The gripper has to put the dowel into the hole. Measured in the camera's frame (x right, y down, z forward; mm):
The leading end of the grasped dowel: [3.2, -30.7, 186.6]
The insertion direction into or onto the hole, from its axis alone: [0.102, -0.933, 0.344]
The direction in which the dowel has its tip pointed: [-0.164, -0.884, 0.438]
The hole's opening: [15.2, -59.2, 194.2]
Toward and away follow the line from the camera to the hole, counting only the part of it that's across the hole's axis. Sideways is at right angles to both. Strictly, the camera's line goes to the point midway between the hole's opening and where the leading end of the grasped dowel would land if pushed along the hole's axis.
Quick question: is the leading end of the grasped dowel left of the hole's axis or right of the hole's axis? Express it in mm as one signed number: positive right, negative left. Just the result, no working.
-9.0
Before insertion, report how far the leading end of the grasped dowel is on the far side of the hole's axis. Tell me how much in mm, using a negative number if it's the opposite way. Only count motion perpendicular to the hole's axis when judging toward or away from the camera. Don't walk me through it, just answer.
2.8
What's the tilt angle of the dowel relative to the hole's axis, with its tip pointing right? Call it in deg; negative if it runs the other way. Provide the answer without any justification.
-15
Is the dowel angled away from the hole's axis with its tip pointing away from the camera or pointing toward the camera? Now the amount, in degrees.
6° away
